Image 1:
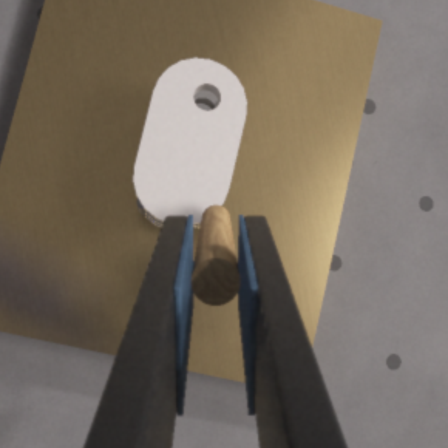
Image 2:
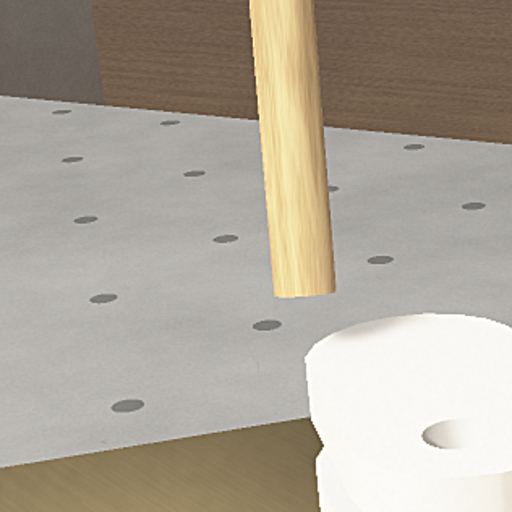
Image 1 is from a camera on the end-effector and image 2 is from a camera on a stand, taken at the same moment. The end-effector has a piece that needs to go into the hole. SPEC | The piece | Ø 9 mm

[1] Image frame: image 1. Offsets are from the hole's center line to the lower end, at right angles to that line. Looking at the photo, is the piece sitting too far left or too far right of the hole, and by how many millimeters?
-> Too far right, 2.1 mm
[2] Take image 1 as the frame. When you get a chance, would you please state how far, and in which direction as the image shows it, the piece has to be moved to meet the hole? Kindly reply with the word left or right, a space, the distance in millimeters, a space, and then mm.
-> left 2.1 mm
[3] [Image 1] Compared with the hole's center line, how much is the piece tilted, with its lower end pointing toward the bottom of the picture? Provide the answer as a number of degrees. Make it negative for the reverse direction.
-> -13
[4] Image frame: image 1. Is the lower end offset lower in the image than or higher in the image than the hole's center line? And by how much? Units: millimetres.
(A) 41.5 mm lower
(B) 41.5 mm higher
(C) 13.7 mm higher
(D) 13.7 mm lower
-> A
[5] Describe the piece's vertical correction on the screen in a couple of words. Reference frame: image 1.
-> Move it up
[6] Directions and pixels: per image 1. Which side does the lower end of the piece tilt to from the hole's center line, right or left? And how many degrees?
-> right, 6°
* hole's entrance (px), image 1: (207, 97)
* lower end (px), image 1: (215, 218)
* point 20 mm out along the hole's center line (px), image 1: (213, 77)
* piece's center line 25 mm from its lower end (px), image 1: (215, 231)
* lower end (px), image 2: (305, 293)
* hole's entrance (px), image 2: (458, 433)
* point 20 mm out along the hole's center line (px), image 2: (448, 285)
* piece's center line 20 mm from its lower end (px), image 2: (294, 154)
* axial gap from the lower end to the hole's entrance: 7.3 mm
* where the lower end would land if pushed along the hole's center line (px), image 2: (310, 339)
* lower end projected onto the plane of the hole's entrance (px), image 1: (213, 220)
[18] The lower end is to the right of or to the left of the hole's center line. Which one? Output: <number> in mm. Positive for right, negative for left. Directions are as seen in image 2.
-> -19.0
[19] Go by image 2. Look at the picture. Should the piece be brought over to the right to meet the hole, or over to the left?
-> right
